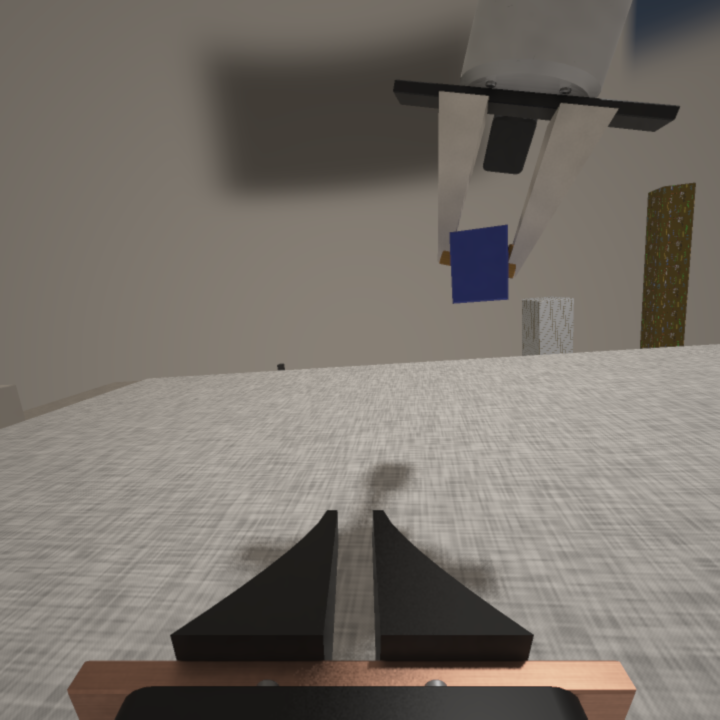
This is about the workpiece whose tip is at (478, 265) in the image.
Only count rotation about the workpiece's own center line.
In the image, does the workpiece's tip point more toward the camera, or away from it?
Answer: Toward
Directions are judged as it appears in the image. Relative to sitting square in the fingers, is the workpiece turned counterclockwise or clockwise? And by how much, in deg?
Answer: Counterclockwise, 17°
